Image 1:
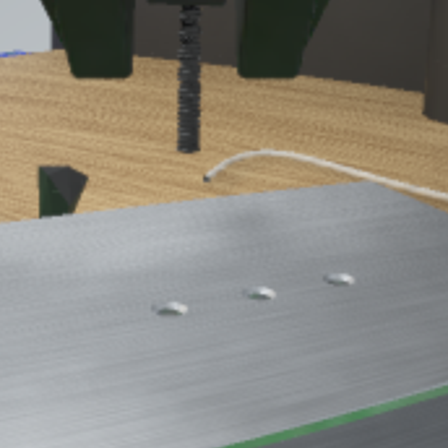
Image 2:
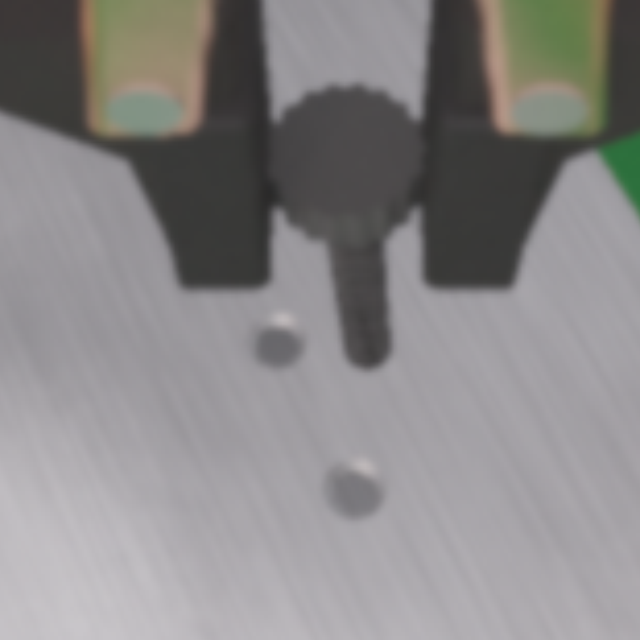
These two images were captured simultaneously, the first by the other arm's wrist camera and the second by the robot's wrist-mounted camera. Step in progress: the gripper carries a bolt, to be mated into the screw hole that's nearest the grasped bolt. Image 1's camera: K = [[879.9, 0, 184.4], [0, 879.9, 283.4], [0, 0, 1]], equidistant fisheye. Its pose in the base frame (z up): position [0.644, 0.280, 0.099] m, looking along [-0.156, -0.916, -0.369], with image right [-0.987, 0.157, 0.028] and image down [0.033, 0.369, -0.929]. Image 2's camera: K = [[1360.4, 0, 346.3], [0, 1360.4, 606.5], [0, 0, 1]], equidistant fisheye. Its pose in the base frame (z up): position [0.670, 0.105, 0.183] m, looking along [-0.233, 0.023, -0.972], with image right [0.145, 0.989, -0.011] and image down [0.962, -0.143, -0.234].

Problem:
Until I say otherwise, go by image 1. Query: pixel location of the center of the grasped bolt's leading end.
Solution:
(188, 151)
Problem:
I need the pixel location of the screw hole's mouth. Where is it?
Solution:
(169, 309)
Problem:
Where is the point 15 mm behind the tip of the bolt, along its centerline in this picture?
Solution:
(189, 75)
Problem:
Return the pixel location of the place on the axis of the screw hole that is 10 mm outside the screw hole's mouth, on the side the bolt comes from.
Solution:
(170, 264)
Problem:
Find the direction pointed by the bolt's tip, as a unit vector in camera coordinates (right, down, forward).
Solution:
[-0.01, 0.95, 0.32]
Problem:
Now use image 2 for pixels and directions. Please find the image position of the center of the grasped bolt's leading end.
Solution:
(368, 349)
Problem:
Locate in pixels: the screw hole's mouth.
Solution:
(354, 489)
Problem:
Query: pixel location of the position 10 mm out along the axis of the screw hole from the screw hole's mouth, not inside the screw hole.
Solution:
(353, 461)
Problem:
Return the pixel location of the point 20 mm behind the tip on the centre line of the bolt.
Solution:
(357, 256)
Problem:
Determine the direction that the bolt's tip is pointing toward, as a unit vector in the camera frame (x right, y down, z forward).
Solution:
[0.06, 0.22, 0.97]
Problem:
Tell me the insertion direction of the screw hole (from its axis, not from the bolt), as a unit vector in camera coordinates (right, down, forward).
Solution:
[0.01, 0.23, 0.97]
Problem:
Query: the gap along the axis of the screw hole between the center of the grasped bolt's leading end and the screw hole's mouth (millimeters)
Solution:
34
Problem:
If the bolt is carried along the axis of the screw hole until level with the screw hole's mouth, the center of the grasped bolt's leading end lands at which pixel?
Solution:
(366, 465)
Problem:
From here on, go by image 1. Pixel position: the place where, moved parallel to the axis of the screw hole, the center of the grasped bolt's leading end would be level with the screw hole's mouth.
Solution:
(183, 312)
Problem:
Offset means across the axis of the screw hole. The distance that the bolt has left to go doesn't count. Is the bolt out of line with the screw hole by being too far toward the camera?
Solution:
Yes
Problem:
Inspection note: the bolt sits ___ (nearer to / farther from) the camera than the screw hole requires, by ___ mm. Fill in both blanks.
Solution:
Nearer to, 2 mm
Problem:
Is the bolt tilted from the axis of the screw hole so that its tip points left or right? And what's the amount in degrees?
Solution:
0.9 degrees right
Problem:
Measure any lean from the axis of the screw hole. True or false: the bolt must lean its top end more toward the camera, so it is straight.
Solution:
True
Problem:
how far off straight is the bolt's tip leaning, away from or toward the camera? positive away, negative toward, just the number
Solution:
-2.7°
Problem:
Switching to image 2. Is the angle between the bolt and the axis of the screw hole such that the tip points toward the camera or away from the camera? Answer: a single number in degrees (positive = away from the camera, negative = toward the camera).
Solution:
0.9
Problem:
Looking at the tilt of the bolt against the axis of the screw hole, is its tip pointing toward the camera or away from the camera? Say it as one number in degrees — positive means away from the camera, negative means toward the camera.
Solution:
0.9
